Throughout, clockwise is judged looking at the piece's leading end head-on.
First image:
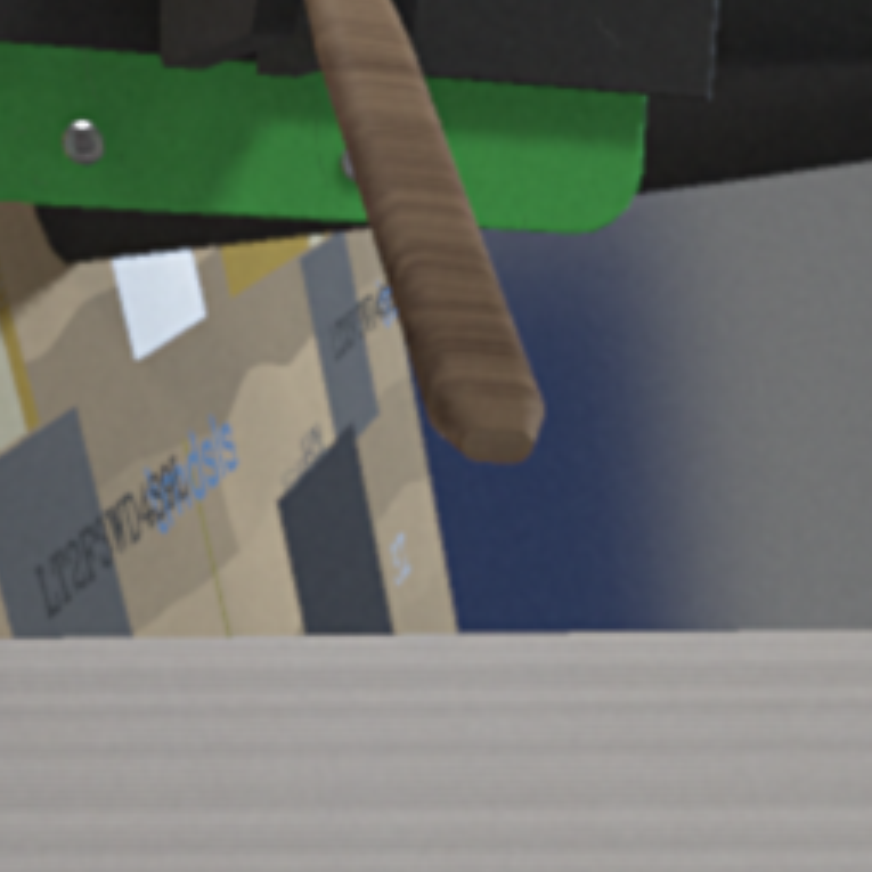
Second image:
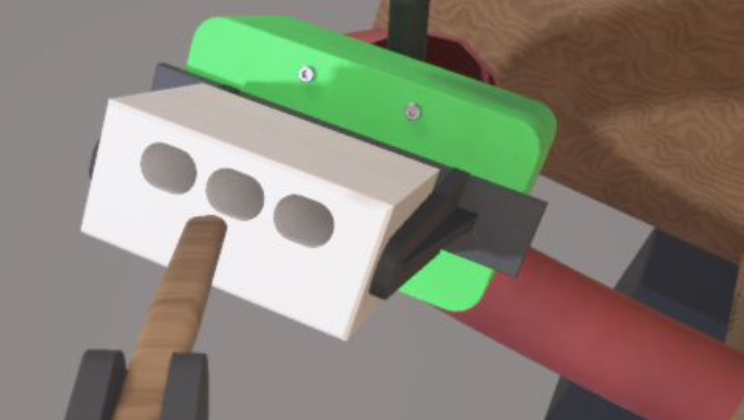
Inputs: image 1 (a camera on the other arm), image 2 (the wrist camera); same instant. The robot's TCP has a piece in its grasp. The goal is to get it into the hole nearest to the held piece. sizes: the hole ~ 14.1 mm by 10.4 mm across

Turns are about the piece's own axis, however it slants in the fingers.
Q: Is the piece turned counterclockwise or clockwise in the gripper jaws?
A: Clockwise
